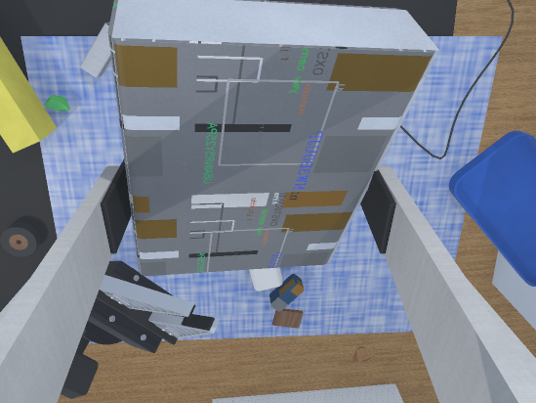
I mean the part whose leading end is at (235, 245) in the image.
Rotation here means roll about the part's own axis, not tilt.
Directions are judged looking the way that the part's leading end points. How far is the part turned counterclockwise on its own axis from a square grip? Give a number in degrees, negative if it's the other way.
7.8
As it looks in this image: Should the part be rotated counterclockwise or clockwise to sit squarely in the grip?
clockwise
